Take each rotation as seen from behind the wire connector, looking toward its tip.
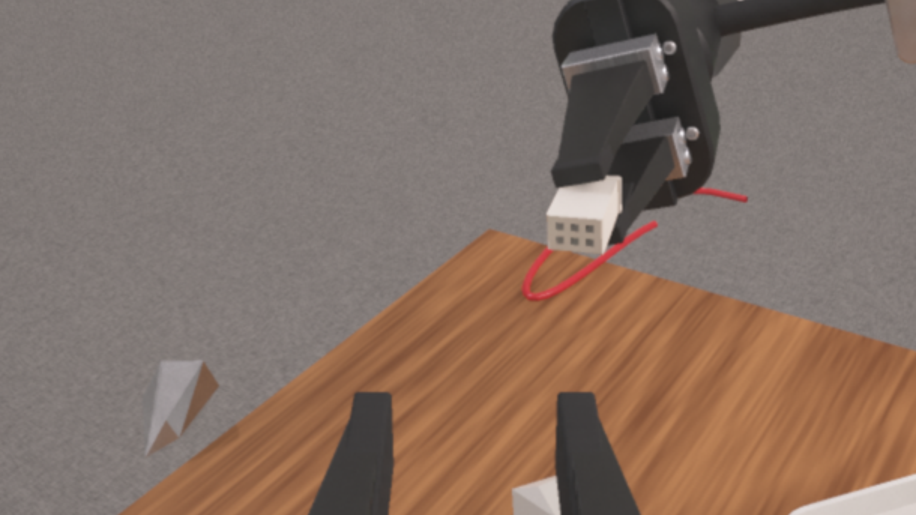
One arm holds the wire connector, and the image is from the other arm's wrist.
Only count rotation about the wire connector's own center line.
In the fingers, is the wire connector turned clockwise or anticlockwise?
anticlockwise
